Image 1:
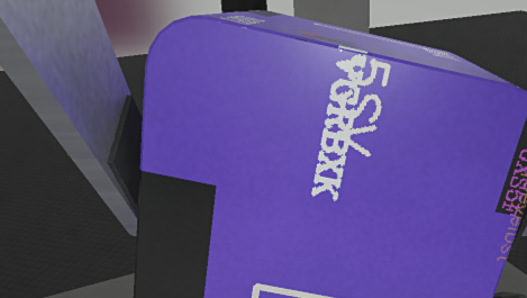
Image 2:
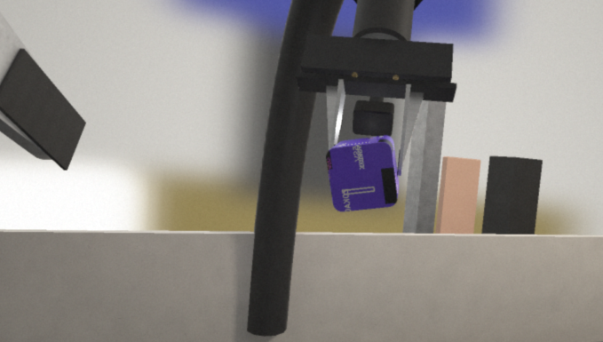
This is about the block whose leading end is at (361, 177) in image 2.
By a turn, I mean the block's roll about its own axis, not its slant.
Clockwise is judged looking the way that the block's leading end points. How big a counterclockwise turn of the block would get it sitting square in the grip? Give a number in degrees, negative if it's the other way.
11.9

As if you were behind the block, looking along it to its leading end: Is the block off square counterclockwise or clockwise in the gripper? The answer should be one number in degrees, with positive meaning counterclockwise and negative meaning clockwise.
-11.9
